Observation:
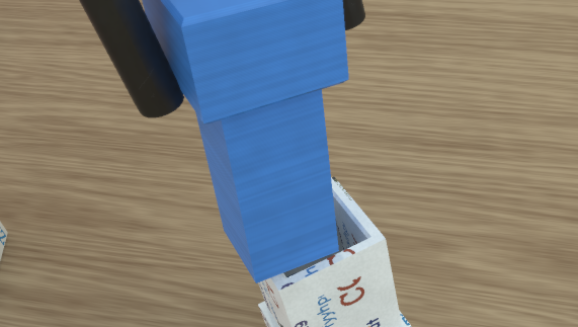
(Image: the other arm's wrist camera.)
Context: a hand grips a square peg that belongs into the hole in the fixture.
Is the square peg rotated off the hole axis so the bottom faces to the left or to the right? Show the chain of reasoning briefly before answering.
Bottom at (280, 240)
50 mm back along its center line: (249, 63)
If it were straight, that would be at (225, 71)
The difference has a component of 25.7 px to the right
At about 4.92 px/mm, that's 25.7 / 4.92 = 5.2 mm
Its top leans asin(5.2 / 50) = 6° that way, so its bottom points to the left
Answer: left
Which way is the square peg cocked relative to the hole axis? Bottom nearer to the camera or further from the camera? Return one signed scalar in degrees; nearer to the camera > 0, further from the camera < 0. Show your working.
Bottom at (280, 240)
50 mm back along its center line: (249, 63)
If it were straight, that would be at (225, 71)
The difference has a component of 2.9 px further from the camera
At about 2.57 px/mm, that's 2.9 / 2.57 = 1.1 mm
Its top leans asin(1.1 / 50) = 1° that way, so its bottom points nearer to the camera
Answer: 1
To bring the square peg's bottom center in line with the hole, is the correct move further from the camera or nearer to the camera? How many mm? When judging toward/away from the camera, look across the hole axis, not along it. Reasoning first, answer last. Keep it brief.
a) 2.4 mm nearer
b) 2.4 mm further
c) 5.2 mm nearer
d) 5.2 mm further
Bottom at (280, 240), hole at (308, 229)
Gap along the axis ≈ 1.3 mm
Pushed straight in, it lands at (281, 244)
Its miss has a component of 6.4 px nearer to the camera
Scale that way ≈ 2.71 px/mm
Offset = 6.4 / 2.71 = 2.4 mm
Answer: b
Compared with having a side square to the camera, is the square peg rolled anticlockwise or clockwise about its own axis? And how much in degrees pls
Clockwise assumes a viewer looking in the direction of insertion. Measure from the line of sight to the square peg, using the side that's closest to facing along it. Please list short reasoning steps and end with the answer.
Across its bottom, its midline runs from (239, 256) to (320, 225)
Square to the camera, that would run from (236, 248) to (323, 233)
So it's rolled about 17° anticlockwise
Answer: 17° anticlockwise
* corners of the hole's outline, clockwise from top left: (251, 223), (328, 188), (367, 236), (286, 275)
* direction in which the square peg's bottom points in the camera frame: [0.01, 0.73, 0.68]
